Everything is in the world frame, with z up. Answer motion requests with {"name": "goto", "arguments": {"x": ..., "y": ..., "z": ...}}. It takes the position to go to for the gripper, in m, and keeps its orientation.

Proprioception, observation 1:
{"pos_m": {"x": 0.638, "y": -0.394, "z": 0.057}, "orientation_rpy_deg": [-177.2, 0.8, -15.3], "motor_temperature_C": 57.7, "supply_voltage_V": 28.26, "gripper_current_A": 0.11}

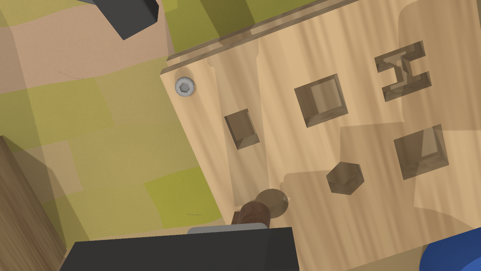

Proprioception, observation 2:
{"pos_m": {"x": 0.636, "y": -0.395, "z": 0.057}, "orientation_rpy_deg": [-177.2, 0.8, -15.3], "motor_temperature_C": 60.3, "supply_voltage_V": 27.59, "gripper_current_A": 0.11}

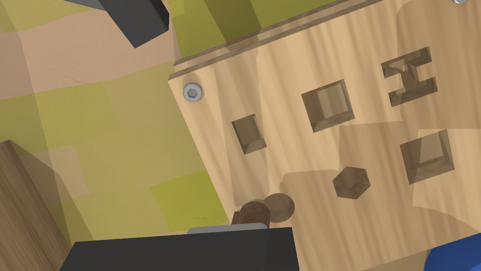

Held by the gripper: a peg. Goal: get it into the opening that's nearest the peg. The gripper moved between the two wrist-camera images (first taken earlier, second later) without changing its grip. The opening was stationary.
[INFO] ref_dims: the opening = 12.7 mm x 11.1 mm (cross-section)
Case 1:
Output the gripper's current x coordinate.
0.636
